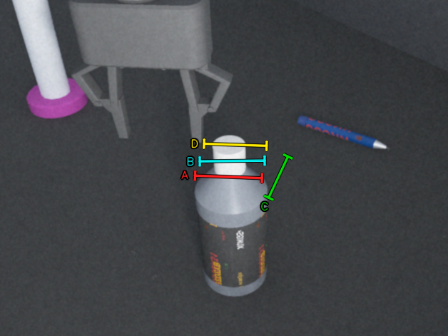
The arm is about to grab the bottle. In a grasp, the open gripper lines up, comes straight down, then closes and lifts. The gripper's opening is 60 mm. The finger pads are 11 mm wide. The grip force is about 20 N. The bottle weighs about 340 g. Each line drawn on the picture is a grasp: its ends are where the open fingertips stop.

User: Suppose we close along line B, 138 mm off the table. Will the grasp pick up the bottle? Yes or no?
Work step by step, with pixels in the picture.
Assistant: Open fingertips: (199, 161) and (264, 160)
Way in: clear.
The fingers overlap it by 30 mm from their tips.
They meet a corner or a slope.
That's too steep for friction to hold.
Answer: No
